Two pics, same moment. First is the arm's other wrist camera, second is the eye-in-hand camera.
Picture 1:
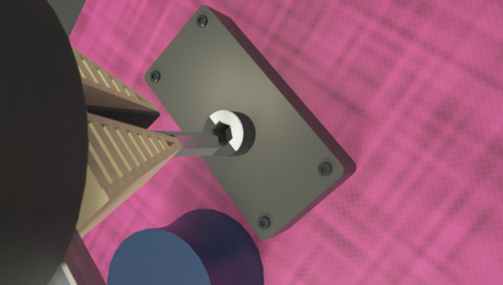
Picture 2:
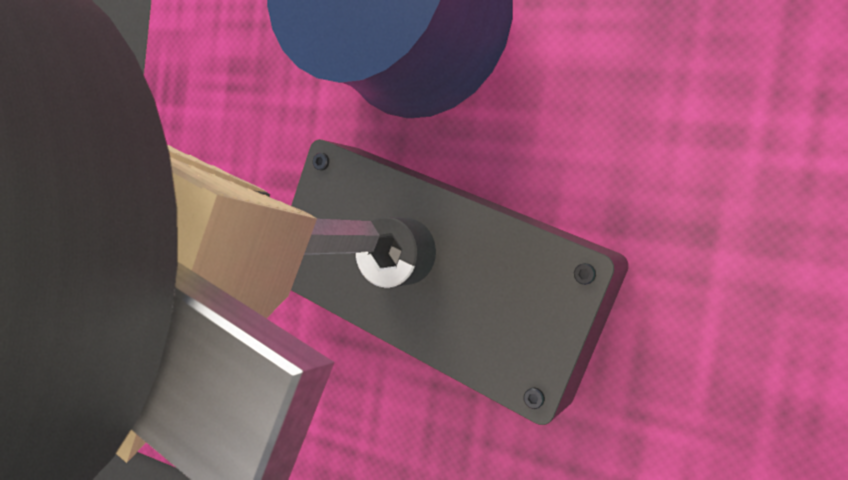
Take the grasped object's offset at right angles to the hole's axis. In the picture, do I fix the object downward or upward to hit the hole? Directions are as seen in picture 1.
Fix it upward in the picture.
